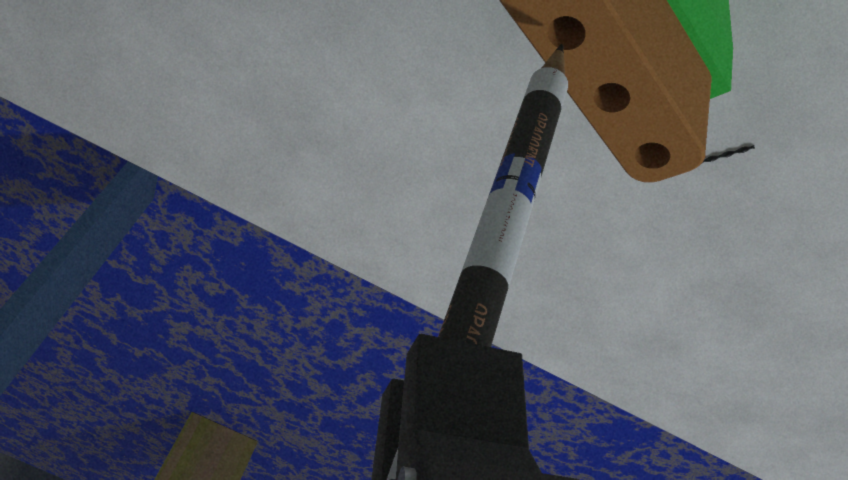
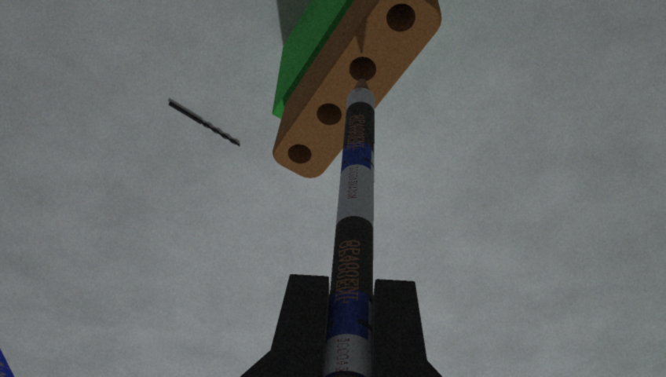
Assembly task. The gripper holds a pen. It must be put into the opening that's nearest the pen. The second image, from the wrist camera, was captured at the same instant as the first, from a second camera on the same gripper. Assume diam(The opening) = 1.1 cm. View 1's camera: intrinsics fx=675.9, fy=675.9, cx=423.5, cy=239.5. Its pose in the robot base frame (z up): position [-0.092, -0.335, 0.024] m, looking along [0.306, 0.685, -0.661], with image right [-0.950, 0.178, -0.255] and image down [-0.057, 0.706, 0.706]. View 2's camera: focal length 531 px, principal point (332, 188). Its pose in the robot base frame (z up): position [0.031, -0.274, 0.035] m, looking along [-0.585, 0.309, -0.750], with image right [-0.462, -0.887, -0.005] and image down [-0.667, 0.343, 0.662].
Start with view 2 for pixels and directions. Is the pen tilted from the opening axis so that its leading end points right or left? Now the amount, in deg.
0°
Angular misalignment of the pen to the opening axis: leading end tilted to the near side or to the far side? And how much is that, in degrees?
0°
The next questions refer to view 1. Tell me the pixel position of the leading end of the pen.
(561, 45)
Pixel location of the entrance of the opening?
(566, 33)
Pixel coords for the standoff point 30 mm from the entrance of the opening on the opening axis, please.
(545, 94)
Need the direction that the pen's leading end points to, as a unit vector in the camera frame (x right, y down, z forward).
[0.31, -0.73, 0.62]
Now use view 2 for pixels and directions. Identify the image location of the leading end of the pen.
(362, 76)
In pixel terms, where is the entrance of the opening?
(362, 69)
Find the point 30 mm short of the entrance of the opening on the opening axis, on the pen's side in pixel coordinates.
(360, 107)
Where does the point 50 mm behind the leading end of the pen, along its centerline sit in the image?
(358, 149)
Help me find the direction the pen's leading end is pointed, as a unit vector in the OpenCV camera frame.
[0.07, -0.63, 0.77]
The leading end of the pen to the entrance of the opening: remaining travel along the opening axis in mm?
6.7 mm
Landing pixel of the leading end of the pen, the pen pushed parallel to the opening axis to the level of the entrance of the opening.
(362, 68)
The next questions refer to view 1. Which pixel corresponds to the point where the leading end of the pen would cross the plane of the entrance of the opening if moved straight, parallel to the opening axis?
(565, 33)
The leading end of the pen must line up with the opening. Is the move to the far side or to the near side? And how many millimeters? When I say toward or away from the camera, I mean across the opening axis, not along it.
0.0 mm
